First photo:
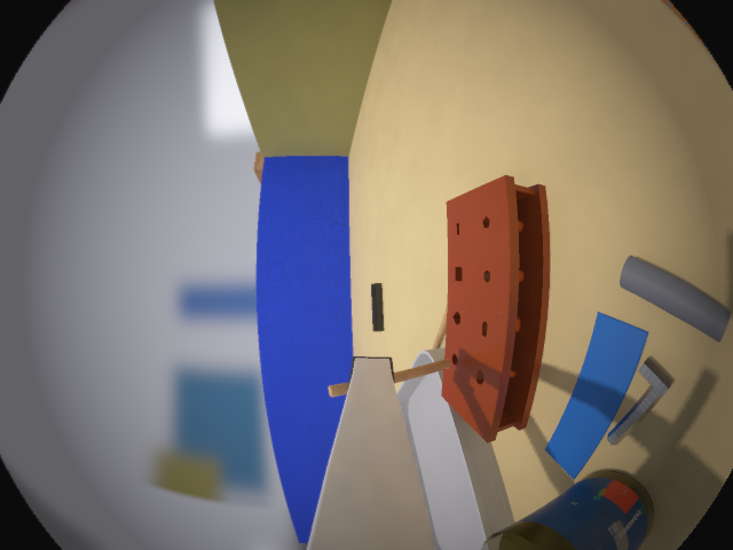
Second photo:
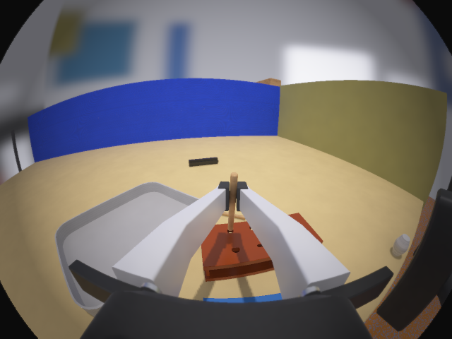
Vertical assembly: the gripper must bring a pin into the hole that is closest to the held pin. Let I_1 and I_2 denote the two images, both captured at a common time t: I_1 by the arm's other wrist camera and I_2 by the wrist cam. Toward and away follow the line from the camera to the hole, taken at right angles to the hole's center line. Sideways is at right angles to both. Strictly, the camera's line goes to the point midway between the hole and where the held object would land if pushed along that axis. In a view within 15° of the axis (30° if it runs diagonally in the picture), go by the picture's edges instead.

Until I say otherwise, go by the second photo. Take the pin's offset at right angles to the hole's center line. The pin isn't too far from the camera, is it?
No, it isn't.

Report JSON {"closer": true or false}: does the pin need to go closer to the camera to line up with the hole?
{"closer": false}

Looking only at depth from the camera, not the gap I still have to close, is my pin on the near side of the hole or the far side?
It's on the near side.

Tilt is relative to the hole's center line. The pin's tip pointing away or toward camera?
away

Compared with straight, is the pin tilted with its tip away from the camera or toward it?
It's tilted with its tip away from the camera.
